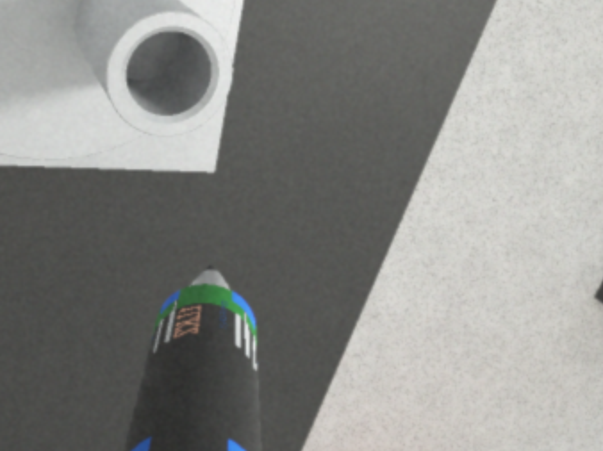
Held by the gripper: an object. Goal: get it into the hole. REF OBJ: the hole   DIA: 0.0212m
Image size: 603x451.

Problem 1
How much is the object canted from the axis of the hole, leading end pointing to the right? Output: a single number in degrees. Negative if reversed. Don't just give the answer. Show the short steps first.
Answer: Leading end at (211, 268)
50 mm back along its center line: (200, 380)
If it were straight, that would be at (299, 416)
The difference has a component of 94.3 px to the left
At about 5.98 px/mm, that's 94.3 / 5.98 = 15.8 mm
Its tail end leans asin(15.8 / 50) = 18° that way, so its leading end points to the right
So: 18
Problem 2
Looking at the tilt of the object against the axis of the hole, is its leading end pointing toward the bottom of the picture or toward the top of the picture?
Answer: down
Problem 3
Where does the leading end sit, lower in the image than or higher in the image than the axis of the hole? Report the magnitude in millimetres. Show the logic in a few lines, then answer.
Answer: Leading end at (211, 268), hole at (170, 75)
Gap along the axis ≈ 32.2 mm
Pushed straight in, it lands at (175, 206)
Its miss has a component of 130.9 px toward the bottom of the picture
Scale that way ≈ 3.76 px/mm
Offset = 130.9 / 3.76 = 34.8 mm
So: lower, 34.8 mm
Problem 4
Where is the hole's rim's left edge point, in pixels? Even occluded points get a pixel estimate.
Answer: (127, 80)
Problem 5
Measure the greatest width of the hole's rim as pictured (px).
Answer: 89 px
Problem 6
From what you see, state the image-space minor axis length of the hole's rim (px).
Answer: 83 px
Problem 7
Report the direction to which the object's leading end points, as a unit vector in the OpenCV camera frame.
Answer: [0.00, -0.22, 0.98]
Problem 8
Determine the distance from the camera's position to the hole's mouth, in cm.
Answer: 19.1 cm
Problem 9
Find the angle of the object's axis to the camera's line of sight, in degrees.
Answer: 21°
